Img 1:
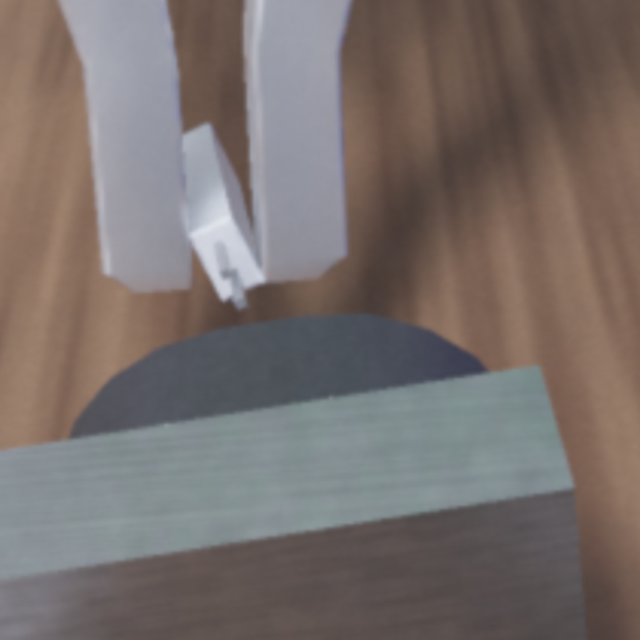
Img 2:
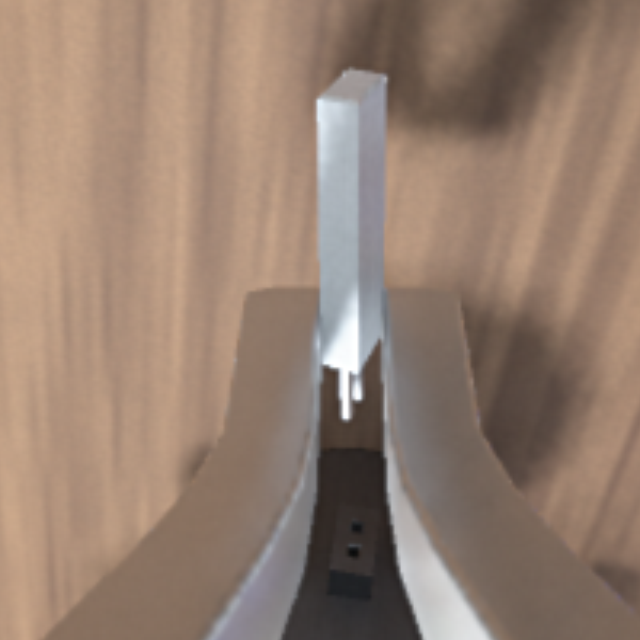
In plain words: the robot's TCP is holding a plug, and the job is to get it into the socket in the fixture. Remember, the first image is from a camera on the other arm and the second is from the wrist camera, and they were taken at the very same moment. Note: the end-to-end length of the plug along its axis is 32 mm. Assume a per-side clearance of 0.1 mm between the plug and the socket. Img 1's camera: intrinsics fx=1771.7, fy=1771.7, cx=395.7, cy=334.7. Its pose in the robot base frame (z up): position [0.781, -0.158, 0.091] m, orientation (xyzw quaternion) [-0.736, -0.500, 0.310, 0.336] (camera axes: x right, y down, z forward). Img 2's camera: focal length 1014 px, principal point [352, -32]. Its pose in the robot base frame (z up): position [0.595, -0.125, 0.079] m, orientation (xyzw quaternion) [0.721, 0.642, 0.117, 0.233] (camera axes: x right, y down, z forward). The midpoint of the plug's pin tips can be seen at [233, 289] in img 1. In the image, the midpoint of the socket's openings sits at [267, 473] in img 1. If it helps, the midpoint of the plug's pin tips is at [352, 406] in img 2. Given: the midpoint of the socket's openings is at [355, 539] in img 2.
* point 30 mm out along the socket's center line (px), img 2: [377, 335]
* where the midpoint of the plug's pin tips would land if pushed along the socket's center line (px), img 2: [339, 541]
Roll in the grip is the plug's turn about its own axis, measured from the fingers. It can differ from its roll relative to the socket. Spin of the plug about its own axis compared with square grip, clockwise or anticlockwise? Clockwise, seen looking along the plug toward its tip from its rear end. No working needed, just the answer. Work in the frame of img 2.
clockwise
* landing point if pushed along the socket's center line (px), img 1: [242, 470]
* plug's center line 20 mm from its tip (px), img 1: [214, 201]
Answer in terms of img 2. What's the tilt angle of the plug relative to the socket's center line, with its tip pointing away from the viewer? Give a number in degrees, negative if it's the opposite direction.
-11.6
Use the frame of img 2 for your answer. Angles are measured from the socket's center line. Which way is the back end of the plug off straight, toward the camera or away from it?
Away from the camera, by 11.6°.
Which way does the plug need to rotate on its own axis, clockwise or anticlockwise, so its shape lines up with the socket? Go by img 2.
anticlockwise
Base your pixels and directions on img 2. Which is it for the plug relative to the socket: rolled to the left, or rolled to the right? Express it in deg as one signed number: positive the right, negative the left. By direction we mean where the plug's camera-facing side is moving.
-15.2
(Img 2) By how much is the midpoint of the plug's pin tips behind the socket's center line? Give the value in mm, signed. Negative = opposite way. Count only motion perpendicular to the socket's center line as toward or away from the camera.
-0.5
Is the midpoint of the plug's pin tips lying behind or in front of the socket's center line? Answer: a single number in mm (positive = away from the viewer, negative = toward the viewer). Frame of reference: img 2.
-0.5
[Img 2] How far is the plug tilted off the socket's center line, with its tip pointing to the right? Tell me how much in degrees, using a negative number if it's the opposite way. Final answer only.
+4.5
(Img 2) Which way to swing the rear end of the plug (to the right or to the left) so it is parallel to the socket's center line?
right
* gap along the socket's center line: 20.9 mm
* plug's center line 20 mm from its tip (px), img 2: [352, 212]
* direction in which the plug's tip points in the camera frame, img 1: [0.16, 0.39, -0.91]
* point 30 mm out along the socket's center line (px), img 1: [250, 227]
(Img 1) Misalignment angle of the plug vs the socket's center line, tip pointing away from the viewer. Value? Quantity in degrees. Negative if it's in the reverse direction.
-11.9
